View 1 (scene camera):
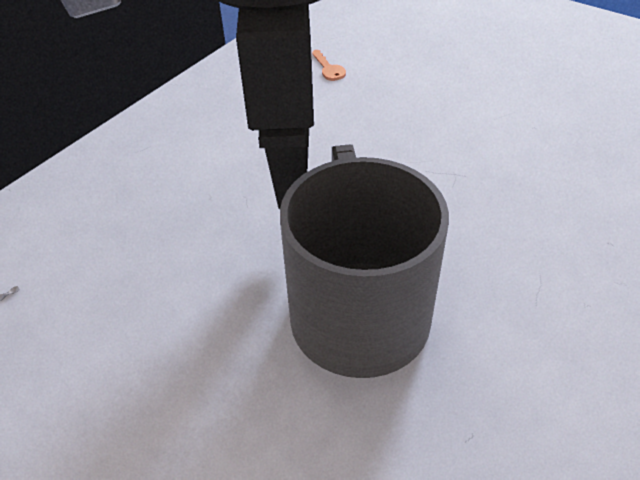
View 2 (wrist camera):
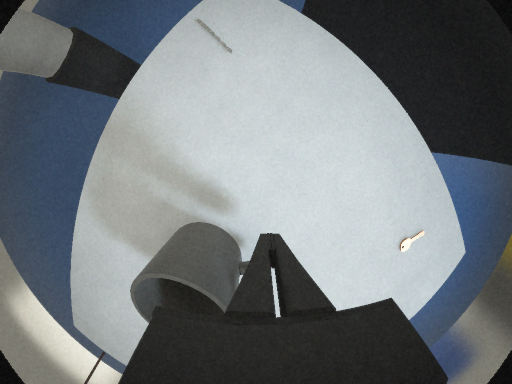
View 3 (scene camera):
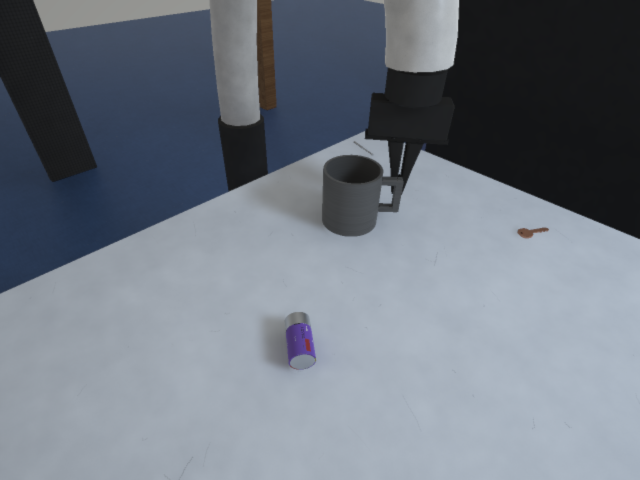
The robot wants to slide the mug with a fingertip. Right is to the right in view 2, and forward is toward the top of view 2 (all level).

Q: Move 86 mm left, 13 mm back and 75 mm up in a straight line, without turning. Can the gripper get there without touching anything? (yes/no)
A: no
